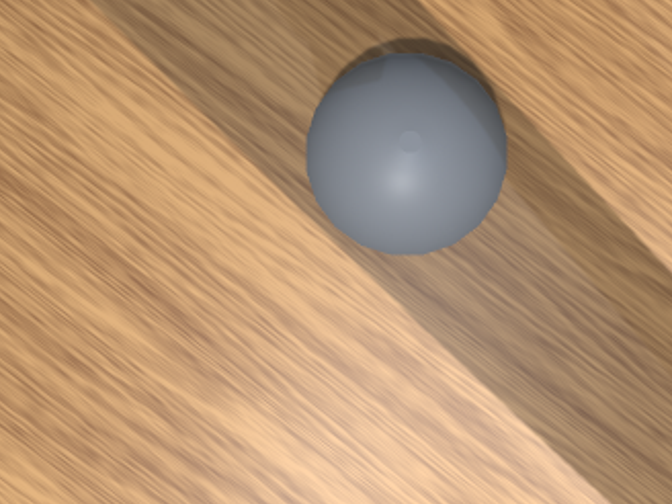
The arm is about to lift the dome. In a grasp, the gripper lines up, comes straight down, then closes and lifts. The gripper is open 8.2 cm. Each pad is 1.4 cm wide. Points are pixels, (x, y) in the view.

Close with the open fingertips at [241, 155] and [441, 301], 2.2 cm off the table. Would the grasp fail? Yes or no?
Yes
